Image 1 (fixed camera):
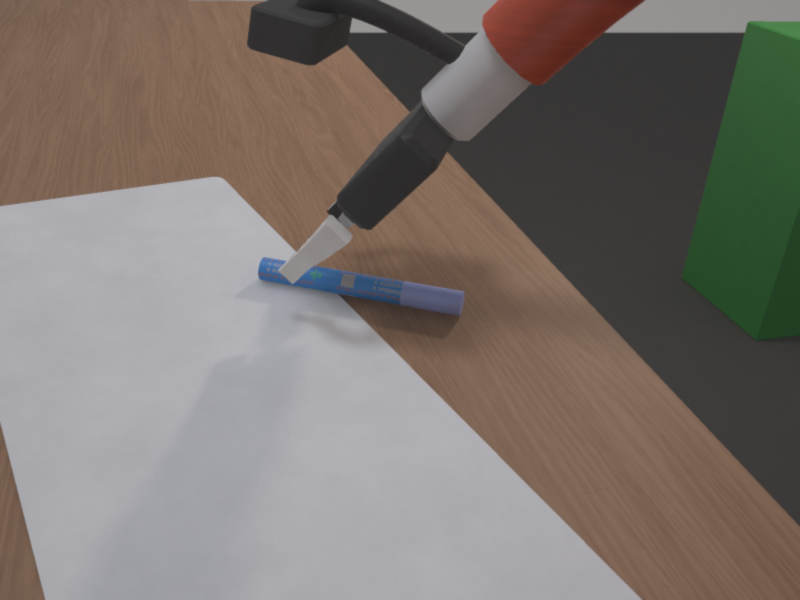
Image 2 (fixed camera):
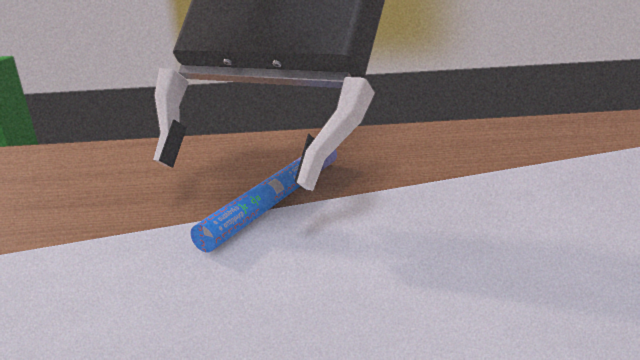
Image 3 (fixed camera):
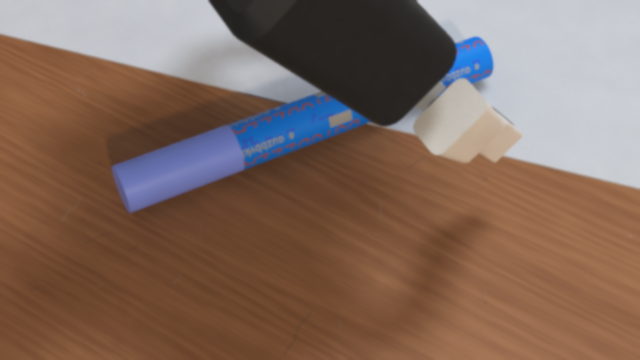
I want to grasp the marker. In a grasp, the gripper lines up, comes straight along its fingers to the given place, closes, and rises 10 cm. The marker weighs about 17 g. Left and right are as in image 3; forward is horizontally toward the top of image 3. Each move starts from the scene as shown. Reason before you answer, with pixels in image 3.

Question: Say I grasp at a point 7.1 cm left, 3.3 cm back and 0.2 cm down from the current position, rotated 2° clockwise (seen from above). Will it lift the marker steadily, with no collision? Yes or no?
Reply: Open fingertips: [149, 35] and [258, 225]
Their height above the table: 2.8 cm
Way in: clear.
Between the pads: nothing. They close 1.0 cm short of it.
Answer: No

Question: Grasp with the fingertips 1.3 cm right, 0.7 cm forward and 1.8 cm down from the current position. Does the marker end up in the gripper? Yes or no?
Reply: Open fingertips: [381, 0] and [525, 158]
Their height above the table: 1.3 cm
Way in: clear.
The fingers overlap it by 0.9 cm from their tips.
Width at the pads: 1.5 cm
Once gripped, the pads press on it about 10° from head-on.
Weight: about 17 g
Center of mass: [312, 119]
The pads can hold that.
Answer: Yes

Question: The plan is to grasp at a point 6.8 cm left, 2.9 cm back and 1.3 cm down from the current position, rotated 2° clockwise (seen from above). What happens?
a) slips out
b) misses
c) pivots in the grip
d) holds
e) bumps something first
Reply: Open fingertips: [161, 51] and [269, 238]
Their height above the table: 1.8 cm
Way in: clear.
The fingers overlap it by 0.3 cm from their tips.
They meet a corner or a slope.
That's too steep for friction to hold.
Answer: a

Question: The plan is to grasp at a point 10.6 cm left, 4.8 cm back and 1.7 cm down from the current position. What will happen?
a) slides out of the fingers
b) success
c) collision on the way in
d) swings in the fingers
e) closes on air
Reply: Open fingertips: [42, 97] and [142, 295]
Their height above the table: 1.4 cm
Way in: clear.
Between the pads: nothing. They close 0.8 cm short of it.
Answer: e
